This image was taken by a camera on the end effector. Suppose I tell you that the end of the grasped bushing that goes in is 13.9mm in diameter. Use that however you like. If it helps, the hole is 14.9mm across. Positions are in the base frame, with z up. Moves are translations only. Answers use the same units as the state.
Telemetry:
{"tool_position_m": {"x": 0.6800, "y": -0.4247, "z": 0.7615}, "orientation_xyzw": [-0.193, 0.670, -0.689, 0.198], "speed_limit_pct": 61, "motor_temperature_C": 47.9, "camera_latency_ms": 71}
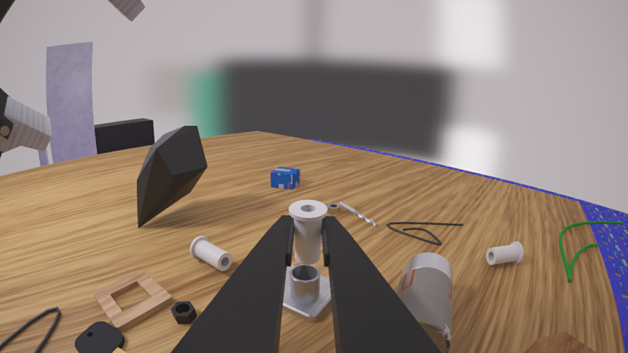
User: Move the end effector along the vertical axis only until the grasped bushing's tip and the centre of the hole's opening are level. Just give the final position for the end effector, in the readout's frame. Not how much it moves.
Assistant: {"x": 0.6800, "y": -0.4247, "z": 0.7487}
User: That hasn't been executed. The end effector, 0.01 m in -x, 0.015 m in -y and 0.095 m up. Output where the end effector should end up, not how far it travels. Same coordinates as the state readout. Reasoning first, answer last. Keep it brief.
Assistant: Now at {"x": 0.6800, "y": -0.4247, "z": 0.7615}
Move by {"x": -0.0100, "y": -0.0150, "z": 0.0950}
x: 0.6800 - 0.0100 = 0.6700
y: -0.4247 - 0.0150 = -0.4397
z: 0.7615 + 0.0950 = 0.8565
Answer: {"x": 0.6700, "y": -0.4397, "z": 0.8565}
